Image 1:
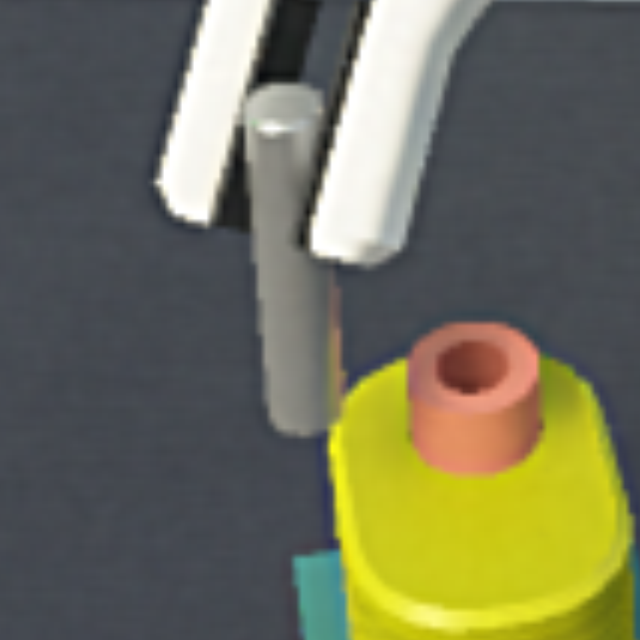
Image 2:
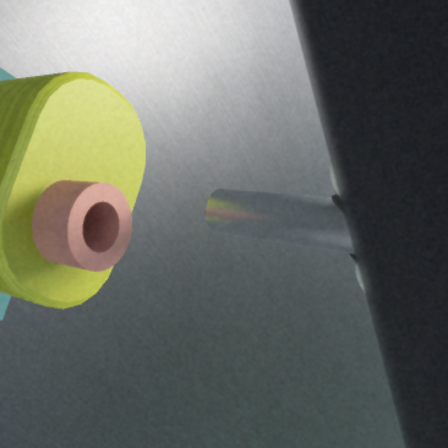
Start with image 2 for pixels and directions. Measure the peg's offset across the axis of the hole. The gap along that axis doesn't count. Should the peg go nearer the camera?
Yes
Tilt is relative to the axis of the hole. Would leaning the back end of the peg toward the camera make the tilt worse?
Yes
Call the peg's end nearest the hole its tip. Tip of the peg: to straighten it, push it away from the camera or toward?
Toward
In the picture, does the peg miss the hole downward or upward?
It misses upward in the picture.
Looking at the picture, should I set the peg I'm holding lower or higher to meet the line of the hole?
lower
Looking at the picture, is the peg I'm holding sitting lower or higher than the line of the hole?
higher
